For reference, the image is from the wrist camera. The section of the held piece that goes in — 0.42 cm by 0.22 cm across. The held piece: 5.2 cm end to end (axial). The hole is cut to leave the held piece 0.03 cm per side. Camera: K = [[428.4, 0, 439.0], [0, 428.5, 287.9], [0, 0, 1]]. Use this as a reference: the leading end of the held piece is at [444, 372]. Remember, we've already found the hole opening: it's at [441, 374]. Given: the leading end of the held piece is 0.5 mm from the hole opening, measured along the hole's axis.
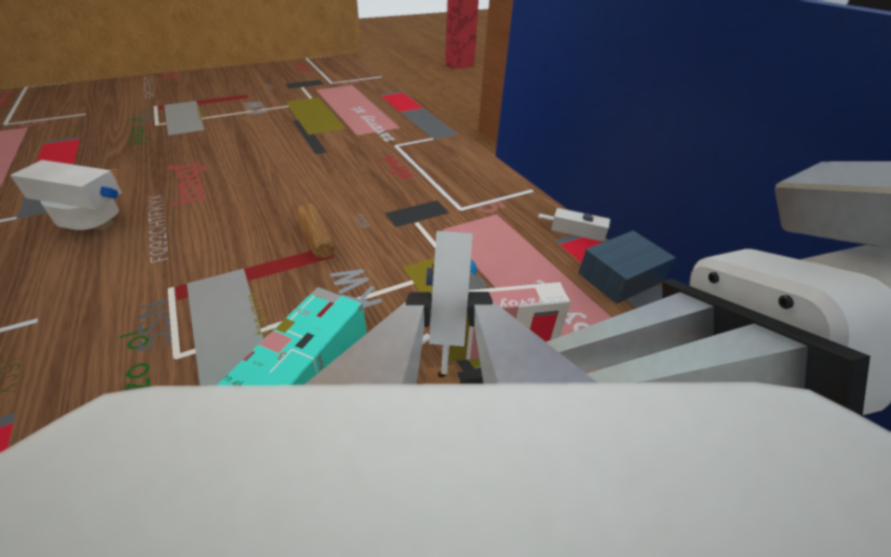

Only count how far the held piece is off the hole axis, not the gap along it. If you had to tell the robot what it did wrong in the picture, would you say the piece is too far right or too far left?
I'd say it's too far right.

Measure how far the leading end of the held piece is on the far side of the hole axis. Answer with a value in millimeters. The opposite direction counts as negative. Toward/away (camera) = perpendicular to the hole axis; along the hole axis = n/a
0

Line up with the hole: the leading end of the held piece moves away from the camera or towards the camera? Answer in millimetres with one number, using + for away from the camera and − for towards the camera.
0

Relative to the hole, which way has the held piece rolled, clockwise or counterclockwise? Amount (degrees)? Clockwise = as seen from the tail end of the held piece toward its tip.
Hard to tell from this view: somewhere between 30° clockwise and 12° counterclockwise. A closer look or another angle would help.

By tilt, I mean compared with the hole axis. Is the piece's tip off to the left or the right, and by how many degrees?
The left, 10°

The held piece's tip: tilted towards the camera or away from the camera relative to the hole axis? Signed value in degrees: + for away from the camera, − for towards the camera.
-10

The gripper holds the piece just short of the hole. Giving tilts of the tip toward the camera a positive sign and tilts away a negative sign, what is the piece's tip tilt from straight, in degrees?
+10°

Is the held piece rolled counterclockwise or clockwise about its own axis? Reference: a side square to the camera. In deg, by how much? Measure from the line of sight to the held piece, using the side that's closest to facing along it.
Hard to tell from this view: somewhere between 26° clockwise and 16° counterclockwise. I'd look again from closer, or from another side.

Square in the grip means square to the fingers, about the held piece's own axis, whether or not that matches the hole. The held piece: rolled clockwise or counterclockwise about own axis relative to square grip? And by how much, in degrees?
Can't tell exactly from this view: probably between 17° clockwise and 25° counterclockwise. I'd look again from closer, or from another side.
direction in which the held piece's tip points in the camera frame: [-0.07, 0.99, 0.11]
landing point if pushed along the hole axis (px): [444, 373]
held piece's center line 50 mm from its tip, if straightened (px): [430, 239]
